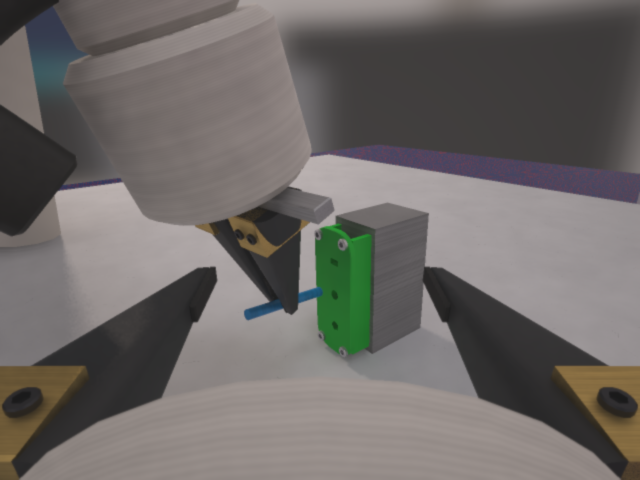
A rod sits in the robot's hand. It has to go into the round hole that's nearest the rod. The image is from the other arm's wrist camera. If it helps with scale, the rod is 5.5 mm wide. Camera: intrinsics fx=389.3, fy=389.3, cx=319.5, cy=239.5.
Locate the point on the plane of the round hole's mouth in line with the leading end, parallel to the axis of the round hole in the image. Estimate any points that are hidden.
(330, 287)

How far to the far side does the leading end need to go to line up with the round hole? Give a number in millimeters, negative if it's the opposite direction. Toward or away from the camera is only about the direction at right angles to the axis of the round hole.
-1.3

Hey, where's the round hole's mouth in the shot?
(334, 295)

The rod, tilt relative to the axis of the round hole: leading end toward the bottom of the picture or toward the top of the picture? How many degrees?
2 degrees down

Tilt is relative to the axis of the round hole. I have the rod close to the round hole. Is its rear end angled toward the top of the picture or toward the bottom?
Top

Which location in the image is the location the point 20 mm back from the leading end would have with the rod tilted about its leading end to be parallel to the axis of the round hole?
(289, 302)

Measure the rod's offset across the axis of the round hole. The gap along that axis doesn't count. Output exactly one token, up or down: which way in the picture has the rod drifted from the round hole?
up

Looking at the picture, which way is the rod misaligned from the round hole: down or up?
Up

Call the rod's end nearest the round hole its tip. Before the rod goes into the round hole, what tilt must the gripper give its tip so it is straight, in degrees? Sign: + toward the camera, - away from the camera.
+12°

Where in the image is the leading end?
(319, 291)

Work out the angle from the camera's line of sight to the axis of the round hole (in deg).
57

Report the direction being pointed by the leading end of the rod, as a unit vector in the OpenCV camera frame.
[0.69, -0.13, 0.71]

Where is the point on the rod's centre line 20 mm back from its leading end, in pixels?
(293, 299)

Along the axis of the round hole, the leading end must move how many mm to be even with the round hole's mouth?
8.0 mm
